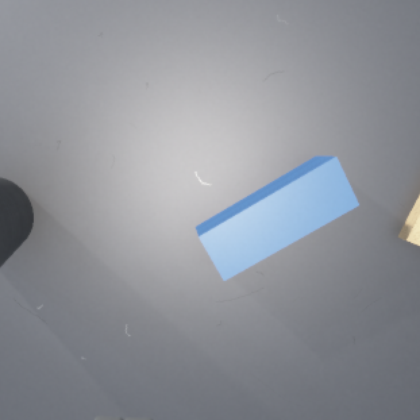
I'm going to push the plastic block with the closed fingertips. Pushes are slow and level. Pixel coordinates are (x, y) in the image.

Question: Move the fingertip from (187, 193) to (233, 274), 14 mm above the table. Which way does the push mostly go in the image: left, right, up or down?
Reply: down

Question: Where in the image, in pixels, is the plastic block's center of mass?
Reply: (271, 216)

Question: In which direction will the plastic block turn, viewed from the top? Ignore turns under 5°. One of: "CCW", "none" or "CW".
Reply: CCW
